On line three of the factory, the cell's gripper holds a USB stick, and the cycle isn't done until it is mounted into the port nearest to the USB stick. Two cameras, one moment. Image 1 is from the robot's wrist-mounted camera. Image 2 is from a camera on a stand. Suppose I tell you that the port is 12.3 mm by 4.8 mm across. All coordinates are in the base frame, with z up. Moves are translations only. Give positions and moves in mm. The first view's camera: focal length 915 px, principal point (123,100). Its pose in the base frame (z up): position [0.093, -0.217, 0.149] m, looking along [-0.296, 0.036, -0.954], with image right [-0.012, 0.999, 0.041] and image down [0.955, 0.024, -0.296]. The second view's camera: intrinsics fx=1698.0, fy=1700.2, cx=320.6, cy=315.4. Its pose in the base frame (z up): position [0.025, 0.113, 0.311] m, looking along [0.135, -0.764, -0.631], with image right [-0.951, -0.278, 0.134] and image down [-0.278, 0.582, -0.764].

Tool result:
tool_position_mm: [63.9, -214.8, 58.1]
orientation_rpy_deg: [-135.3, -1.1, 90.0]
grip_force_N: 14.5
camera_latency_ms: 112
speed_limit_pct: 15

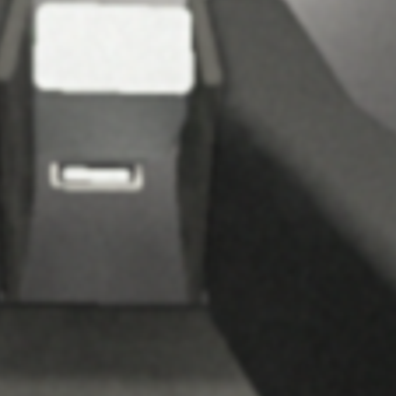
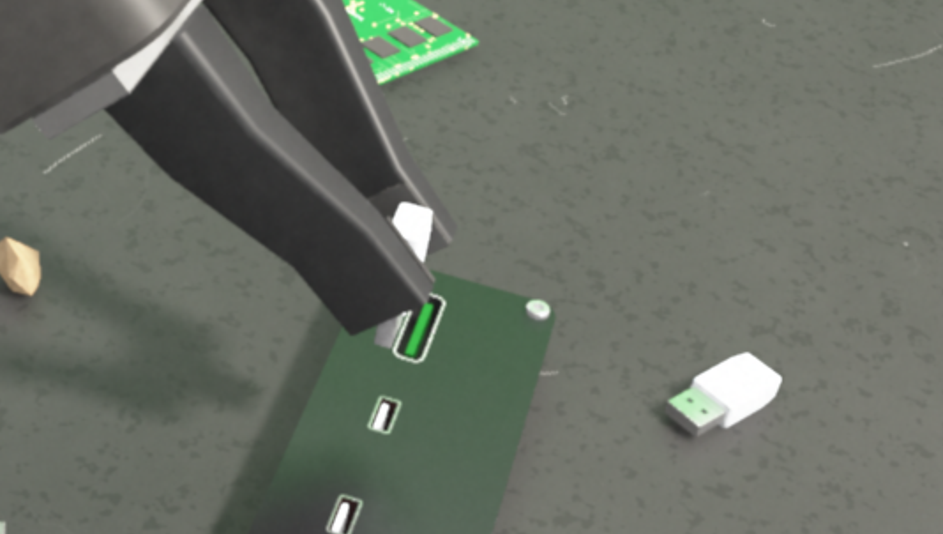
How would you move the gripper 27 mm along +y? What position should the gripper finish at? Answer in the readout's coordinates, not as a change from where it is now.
[63.9, -187.8, 58.1]
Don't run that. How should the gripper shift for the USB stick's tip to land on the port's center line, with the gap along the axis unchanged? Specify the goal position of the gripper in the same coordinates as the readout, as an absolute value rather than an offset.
[60.3, -214.7, 58.1]
